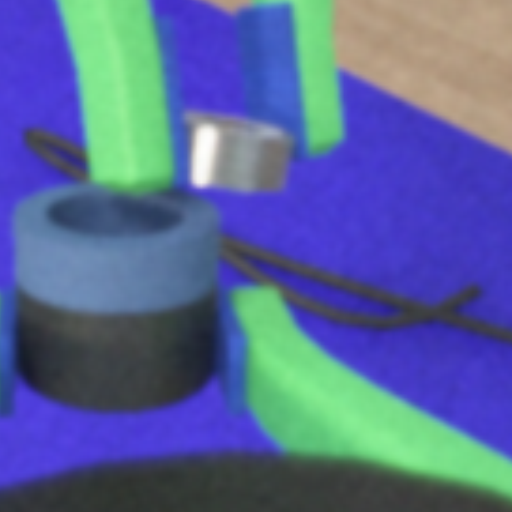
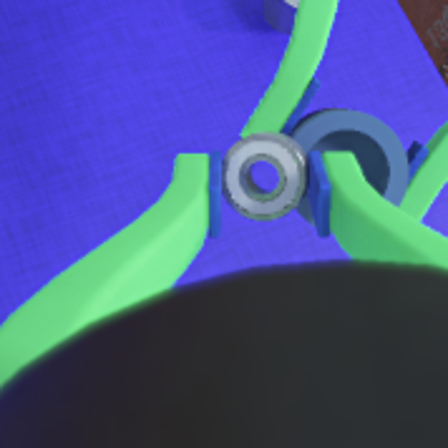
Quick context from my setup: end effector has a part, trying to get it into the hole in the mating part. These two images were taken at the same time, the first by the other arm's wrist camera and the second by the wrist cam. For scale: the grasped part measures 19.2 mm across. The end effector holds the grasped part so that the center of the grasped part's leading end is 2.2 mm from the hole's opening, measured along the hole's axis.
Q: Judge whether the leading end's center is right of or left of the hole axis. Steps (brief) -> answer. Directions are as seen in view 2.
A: Leading end at (268,173), hole at (346,173)
Gap along the axis ≈ 2.2 mm
Pushed straight in, it lands at (267,172)
Its miss has a component of 78.7 px left
Scale that way ≈ 4.39 px/mm
Offset = 78.7 / 4.39 = 17.9 mm
Final answer: left
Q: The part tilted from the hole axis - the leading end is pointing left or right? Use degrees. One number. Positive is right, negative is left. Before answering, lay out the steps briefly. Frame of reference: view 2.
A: Leading end at (268,173)
10 mm back along its center line: (260,179)
If it were straight, that would be at (270,178)
The difference has a component of 9.8 px left
At about 4.68 px/mm, that's 9.8 / 4.68 = 2.1 mm
Its tail end leans asin(2.1 / 10) = 12° that way, so its leading end points right
Final answer: 12
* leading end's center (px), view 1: (219,176)
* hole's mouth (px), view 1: (116,212)
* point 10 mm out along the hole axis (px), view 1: (117,143)
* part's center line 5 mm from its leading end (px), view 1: (225,143)
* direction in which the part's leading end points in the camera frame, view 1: [-0.16, 0.97, 0.18]
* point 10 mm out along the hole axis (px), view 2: (352,177)
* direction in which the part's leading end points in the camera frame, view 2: [0.19, -0.04, 0.98]
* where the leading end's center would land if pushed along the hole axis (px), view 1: (218,190)
